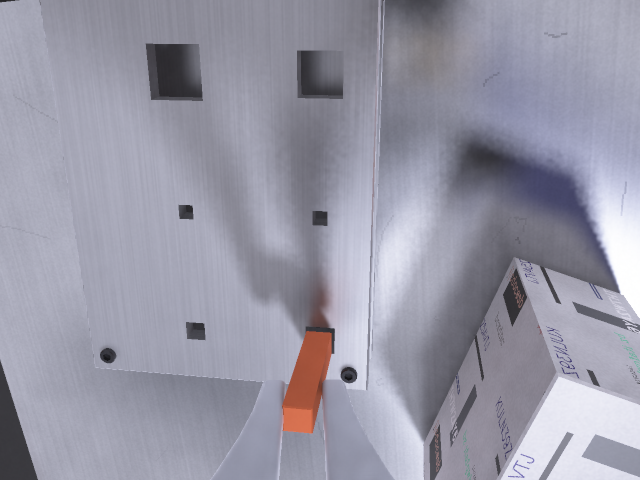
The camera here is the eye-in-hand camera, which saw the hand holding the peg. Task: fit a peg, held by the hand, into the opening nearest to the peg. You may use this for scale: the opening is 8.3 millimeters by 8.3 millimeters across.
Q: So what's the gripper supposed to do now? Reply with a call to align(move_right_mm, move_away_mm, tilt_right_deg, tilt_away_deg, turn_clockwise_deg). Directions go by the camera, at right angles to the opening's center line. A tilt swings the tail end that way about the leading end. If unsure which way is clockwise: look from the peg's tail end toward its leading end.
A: align(0.1, 0.4, 0, 0, 0)
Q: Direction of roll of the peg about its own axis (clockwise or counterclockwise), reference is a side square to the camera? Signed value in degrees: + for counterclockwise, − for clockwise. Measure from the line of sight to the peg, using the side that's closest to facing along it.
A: +14
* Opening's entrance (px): (320, 340)
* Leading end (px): (319, 342)
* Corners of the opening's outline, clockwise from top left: (305, 326), (334, 328), (333, 353), (306, 351)
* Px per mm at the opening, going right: 3.4
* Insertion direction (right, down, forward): [0.15, -0.36, 0.92]
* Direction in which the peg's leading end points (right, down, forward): [0.15, -0.36, 0.92]
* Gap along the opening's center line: 2 mm
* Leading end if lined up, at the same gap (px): (319, 343)
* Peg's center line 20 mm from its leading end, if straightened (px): (308, 381)
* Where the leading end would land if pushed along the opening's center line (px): (320, 339)
